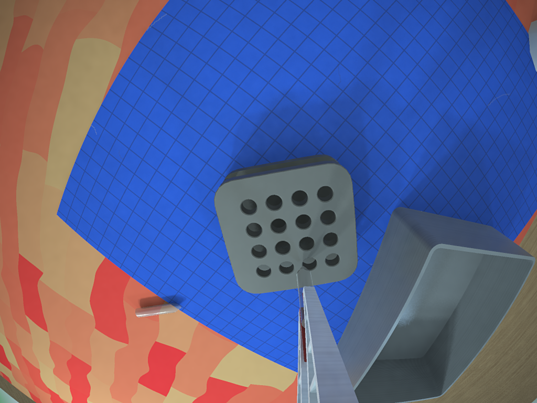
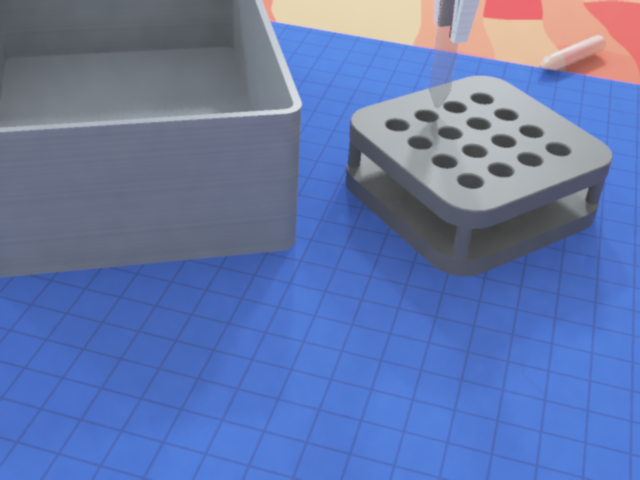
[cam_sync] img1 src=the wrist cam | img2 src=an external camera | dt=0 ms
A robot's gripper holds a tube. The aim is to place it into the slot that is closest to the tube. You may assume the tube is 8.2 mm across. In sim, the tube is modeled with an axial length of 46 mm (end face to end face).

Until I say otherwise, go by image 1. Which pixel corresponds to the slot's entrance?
(309, 264)
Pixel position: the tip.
(302, 267)
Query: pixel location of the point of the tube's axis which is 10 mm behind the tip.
(304, 277)
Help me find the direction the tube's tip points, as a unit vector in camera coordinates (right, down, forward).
[0.03, -0.33, 0.94]
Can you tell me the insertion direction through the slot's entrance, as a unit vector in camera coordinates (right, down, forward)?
[0.02, -0.33, 0.94]
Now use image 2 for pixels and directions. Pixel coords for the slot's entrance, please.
(426, 115)
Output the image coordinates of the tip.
(437, 106)
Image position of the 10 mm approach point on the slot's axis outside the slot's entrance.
(429, 92)
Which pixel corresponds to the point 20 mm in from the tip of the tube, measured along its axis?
(444, 58)
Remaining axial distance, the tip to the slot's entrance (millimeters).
2.7 mm
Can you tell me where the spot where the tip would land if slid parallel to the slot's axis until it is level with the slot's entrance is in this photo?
(436, 113)
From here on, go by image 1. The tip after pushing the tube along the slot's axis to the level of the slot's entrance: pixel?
(302, 265)
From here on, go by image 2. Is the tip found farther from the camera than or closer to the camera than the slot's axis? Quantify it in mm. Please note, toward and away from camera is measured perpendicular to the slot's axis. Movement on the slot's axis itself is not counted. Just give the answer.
2.9 mm farther
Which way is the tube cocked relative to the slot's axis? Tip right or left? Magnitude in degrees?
0°
